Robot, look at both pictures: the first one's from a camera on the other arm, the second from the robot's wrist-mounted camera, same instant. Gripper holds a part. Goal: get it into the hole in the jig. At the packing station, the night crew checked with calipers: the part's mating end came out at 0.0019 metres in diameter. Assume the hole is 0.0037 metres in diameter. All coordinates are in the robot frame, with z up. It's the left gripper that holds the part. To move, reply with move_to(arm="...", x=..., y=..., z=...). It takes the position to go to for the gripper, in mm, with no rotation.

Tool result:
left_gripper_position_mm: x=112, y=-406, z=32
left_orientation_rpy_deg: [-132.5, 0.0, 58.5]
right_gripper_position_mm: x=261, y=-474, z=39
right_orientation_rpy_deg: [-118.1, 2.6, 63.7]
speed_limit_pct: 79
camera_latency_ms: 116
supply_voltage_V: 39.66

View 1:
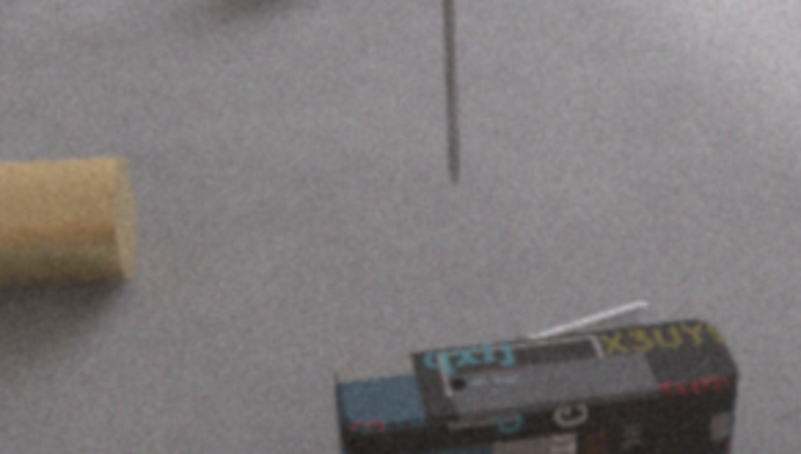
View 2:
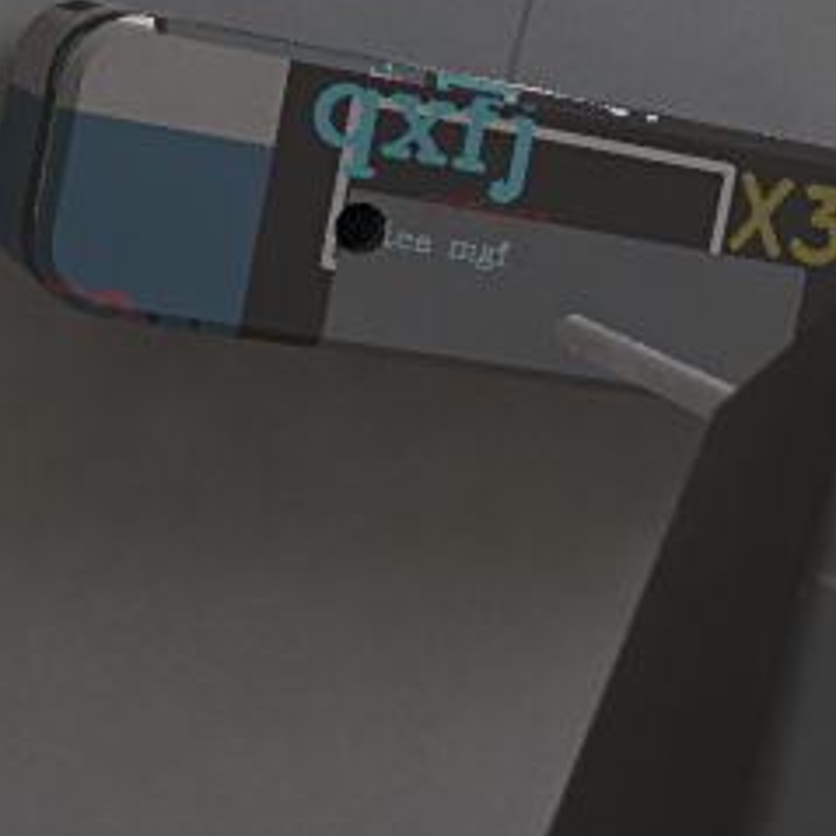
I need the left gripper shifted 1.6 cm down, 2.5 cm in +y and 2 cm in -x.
move_to(arm="left", x=92, y=-381, z=16)
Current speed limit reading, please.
79%
